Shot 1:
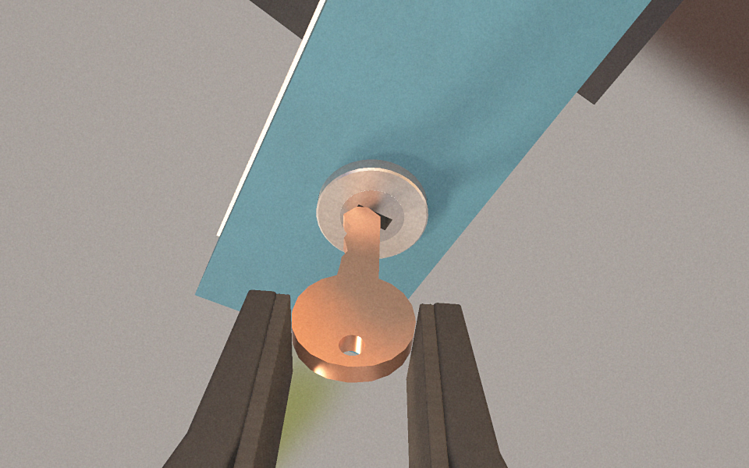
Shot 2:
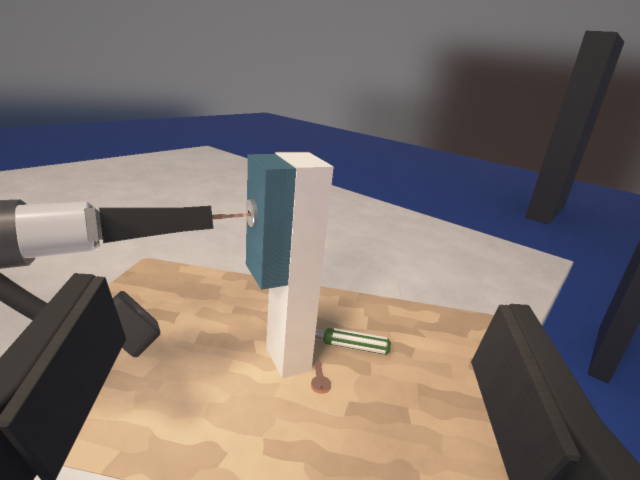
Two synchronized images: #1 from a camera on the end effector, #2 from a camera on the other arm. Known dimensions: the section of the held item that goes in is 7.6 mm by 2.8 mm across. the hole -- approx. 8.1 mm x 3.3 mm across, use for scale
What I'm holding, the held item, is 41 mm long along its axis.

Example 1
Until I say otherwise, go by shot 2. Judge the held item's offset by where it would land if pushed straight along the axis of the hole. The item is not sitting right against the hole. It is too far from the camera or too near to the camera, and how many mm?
Too near to the camera, by 2.2 mm.
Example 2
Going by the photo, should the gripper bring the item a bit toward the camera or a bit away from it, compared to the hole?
A bit away from the camera, 2.2 mm.
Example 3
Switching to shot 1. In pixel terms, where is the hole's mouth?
(372, 217)
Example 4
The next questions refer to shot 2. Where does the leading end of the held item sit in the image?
(250, 214)
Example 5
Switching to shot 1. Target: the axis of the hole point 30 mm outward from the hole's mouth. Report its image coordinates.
(367, 322)
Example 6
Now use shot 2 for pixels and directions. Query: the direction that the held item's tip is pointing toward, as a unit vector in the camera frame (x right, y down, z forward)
[0.90, -0.10, 0.43]
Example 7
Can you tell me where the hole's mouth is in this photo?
(249, 213)
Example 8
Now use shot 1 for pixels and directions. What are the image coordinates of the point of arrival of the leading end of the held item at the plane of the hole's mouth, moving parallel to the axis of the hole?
(362, 211)
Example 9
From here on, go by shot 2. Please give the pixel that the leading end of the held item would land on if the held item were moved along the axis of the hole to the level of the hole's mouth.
(250, 214)
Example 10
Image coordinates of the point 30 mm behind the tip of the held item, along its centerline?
(214, 217)
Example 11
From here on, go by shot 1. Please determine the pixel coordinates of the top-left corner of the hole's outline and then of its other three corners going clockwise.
(358, 204), (392, 219), (385, 230), (351, 215)
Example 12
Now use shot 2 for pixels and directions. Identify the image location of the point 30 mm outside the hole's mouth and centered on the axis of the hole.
(213, 216)
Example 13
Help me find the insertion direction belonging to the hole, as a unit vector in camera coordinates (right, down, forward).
[0.90, -0.10, 0.43]
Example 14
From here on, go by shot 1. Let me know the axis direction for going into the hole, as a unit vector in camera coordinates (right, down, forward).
[0.02, -0.61, 0.79]
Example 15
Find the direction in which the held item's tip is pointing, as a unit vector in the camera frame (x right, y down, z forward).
[0.03, -0.61, 0.79]
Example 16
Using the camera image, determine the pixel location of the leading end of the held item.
(362, 212)
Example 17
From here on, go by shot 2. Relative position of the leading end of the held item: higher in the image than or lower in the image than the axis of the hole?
lower
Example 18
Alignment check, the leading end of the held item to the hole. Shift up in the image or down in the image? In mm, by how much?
up, 1.1 mm
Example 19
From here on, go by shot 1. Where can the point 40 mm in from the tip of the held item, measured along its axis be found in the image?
(350, 368)
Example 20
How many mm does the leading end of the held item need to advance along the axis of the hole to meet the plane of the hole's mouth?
0.2 mm
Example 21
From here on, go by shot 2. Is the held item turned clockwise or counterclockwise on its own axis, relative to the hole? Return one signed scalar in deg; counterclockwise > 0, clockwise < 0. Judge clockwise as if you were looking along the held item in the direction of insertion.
+23.9
